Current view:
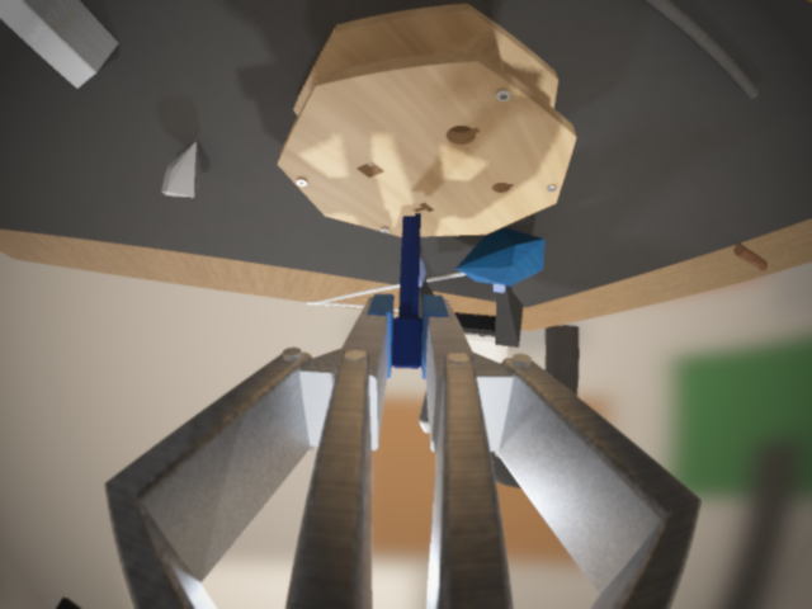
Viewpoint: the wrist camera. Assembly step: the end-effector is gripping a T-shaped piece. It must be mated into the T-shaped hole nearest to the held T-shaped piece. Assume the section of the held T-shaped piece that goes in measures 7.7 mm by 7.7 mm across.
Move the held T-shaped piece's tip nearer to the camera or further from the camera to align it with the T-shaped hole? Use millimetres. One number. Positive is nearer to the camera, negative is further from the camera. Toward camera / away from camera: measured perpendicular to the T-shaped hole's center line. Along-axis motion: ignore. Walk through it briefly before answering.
Leading end at [411, 217], T-shaped hole at [422, 208]
Gap along the axis ≈ 7.4 mm
Pushed straight in, it lands at [412, 202]
Its miss has a component of 6.3 px nearer to the camera
Scale that way ≈ 1.12 px/mm
Offset = 6.3 / 1.12 = 5.6 mm
=> -5.6
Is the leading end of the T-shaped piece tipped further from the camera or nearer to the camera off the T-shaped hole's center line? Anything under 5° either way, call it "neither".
neither
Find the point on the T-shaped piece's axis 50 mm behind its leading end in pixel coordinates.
[407, 335]
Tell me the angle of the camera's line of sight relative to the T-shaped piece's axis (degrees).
65°
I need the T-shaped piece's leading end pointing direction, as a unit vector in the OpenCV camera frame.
[0.04, -0.98, 0.19]
